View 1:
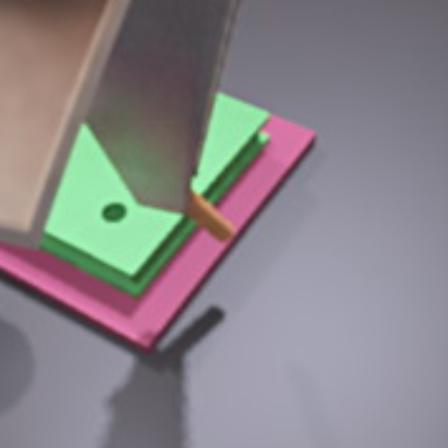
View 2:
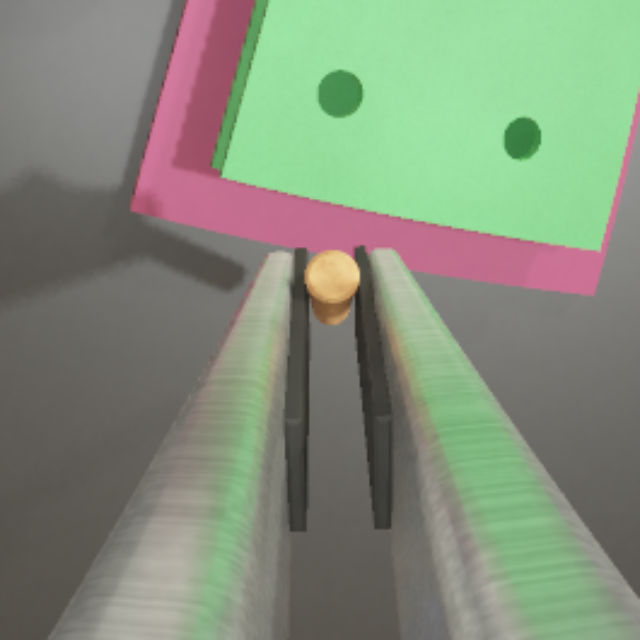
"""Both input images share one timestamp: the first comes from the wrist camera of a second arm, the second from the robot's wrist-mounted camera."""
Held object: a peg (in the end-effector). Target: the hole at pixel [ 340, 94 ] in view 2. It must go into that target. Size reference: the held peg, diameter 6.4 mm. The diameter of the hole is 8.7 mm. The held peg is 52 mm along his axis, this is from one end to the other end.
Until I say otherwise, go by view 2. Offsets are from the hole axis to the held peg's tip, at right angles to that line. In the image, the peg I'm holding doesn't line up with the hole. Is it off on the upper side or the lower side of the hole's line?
lower
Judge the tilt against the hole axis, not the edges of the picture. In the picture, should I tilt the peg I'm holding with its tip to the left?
Yes
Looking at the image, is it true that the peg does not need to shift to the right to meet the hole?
No
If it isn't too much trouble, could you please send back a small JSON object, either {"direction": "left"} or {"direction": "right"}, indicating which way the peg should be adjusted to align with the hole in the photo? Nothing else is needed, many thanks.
{"direction": "right"}
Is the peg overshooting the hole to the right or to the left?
left
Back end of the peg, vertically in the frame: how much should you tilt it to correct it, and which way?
23°, down
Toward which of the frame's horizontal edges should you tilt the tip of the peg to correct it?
Toward the top edge
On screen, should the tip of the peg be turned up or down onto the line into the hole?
up
